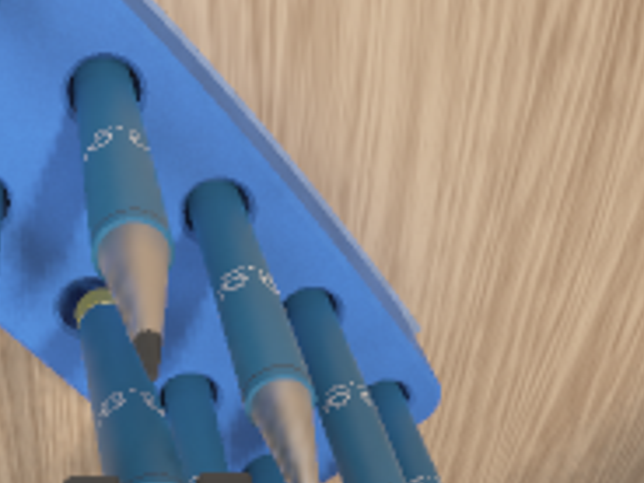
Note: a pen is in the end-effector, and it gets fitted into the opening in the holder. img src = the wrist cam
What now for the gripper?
Tilt the pen's tail end 3° left and 17° to the far side, pivoting on its leading end. Move the pen 2.1 mm left. Then guide it straight in.
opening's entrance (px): (90, 308)
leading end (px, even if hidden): (101, 312)
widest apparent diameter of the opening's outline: 65 px
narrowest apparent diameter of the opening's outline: 54 px
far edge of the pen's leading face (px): (103, 332)
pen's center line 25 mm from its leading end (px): (111, 353)
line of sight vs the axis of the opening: 34°
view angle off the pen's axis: 17°
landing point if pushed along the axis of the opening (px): (100, 308)
